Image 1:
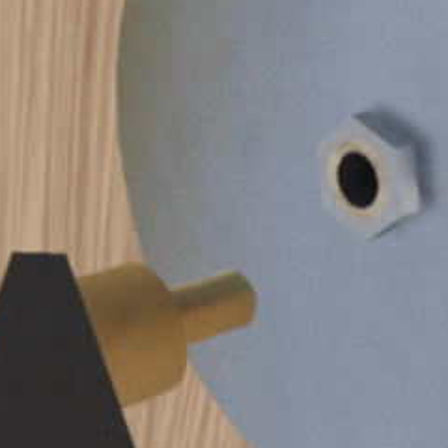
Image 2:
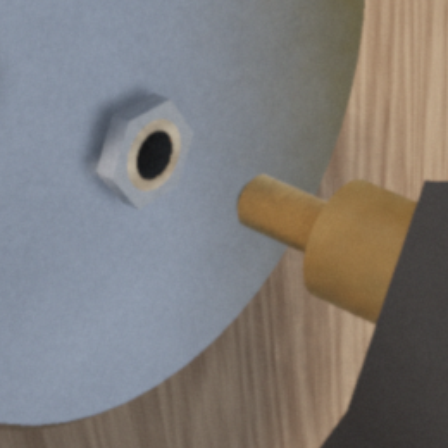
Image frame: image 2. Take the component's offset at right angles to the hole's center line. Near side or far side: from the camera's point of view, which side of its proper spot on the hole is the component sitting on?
Near side

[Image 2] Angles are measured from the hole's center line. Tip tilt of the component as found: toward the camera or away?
As found, the tip is tilted 2° toward the camera.

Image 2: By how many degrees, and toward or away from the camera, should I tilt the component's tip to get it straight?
2 degrees, away from the camera.

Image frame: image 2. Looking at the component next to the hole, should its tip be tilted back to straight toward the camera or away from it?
Its tip should be tilted back away from the camera.
